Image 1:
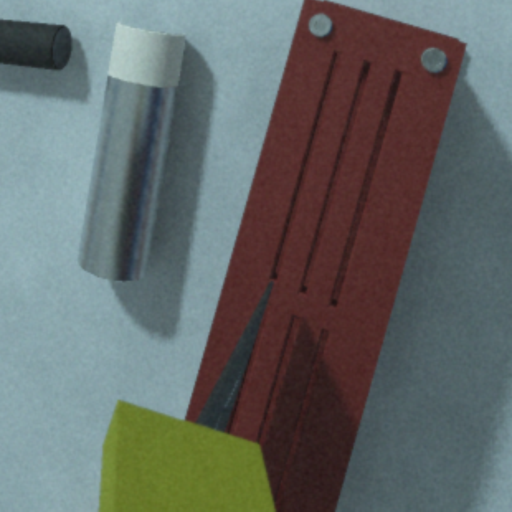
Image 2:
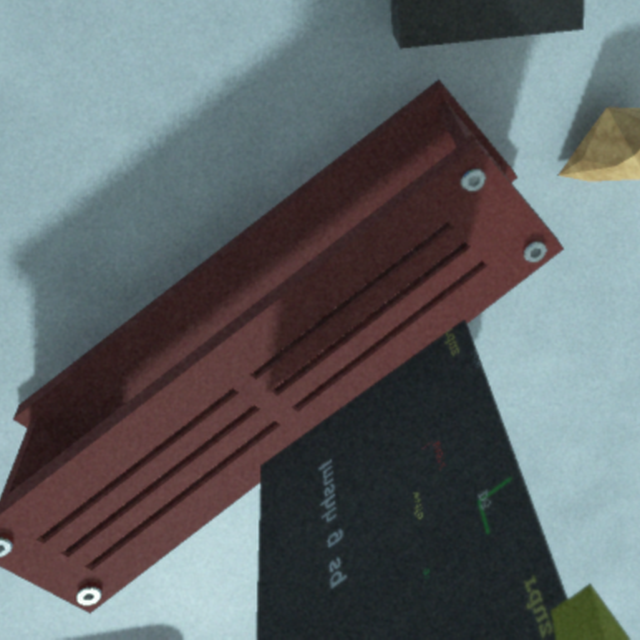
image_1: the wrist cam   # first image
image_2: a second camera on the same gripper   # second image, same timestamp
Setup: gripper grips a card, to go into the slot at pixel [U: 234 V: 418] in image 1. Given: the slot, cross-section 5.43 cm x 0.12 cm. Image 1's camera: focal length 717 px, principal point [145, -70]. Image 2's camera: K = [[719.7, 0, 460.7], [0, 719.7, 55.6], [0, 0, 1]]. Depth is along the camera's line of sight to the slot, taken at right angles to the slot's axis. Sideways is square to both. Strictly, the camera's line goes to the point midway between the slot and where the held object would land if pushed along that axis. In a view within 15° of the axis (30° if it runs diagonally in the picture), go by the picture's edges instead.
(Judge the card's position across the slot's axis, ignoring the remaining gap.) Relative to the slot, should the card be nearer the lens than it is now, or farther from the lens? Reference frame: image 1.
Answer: Farther

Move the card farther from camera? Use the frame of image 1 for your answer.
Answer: Yes

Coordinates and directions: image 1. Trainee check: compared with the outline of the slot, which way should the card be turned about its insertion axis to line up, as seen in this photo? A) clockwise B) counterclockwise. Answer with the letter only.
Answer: B

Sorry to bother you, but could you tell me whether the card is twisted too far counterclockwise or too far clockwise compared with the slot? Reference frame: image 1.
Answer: Clockwise

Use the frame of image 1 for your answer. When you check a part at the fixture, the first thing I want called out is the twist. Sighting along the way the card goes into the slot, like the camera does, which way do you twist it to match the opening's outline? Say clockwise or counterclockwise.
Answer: counterclockwise
